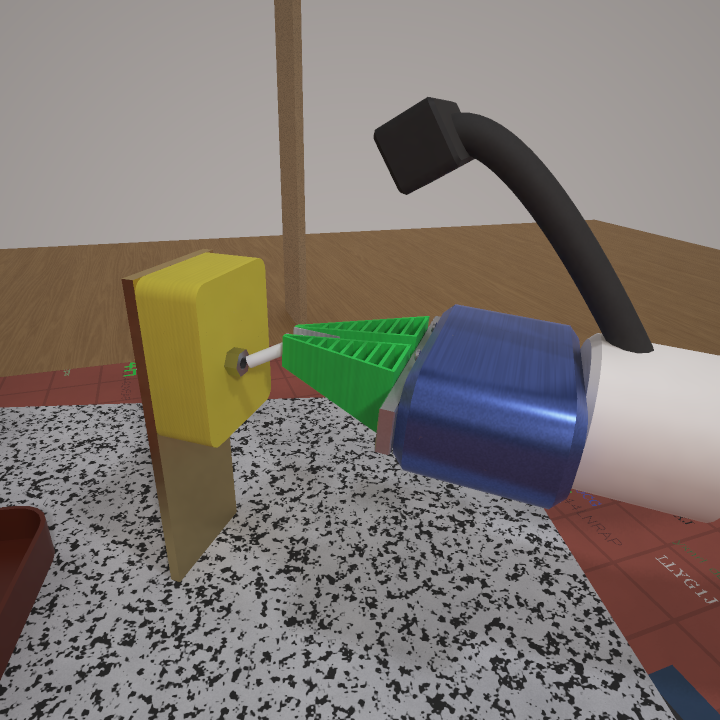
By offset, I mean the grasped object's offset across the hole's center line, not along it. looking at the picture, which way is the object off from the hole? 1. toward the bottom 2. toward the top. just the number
2
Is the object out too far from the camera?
Yes
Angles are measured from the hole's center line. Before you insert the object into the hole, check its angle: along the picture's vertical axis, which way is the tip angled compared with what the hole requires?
Down
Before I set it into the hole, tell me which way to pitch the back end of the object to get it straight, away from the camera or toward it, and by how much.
Toward the camera by 8°
